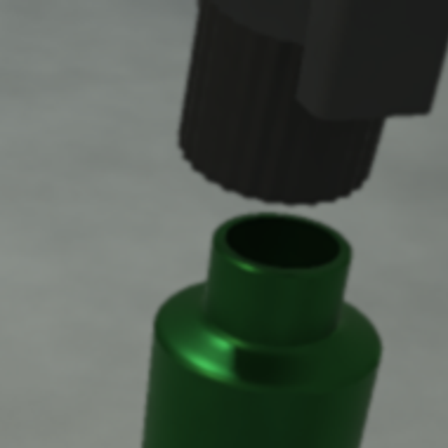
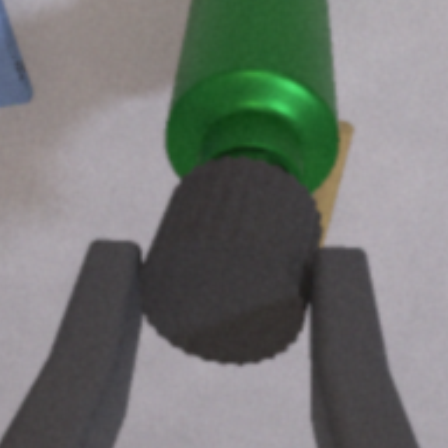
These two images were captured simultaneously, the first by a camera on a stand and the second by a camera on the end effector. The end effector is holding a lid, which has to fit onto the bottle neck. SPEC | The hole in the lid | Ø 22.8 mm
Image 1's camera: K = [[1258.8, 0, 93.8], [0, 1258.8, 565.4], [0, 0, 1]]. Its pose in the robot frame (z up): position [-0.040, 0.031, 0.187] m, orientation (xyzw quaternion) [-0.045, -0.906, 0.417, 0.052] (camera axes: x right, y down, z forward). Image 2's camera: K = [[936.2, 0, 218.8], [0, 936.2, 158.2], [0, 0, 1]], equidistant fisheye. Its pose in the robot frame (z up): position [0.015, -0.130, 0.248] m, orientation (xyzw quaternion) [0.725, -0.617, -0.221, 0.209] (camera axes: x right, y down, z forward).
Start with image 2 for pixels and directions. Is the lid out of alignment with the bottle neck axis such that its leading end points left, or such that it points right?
right

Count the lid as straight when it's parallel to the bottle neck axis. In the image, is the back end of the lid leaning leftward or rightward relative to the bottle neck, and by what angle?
Leftward, 8.5°

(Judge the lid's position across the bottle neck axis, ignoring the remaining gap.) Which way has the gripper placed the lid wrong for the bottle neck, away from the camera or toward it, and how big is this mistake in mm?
Toward the camera, 3.8 mm.

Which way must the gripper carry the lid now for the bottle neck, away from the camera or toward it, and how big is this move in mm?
Away from the camera, 3.8 mm.

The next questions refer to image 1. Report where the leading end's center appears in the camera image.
[274, 151]

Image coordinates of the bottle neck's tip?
[282, 242]

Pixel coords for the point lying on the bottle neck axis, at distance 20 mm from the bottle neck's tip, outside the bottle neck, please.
[304, 113]

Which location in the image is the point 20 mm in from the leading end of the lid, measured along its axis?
[305, 15]

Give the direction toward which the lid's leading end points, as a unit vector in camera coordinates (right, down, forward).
[-0.10, 0.66, 0.75]

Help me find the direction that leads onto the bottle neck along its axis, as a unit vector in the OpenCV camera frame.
[-0.06, 0.76, 0.65]

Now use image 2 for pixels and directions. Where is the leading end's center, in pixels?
[245, 221]

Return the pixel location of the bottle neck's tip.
[249, 189]

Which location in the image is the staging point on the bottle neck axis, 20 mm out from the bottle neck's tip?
[245, 256]

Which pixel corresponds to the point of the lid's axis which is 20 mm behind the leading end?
[222, 295]

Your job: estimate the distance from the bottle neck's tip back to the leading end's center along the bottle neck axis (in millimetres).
14.7 mm

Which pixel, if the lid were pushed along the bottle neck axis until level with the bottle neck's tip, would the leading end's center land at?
[248, 173]

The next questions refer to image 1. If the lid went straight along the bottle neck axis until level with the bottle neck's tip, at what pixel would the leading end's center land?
[259, 244]

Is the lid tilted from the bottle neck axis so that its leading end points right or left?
left
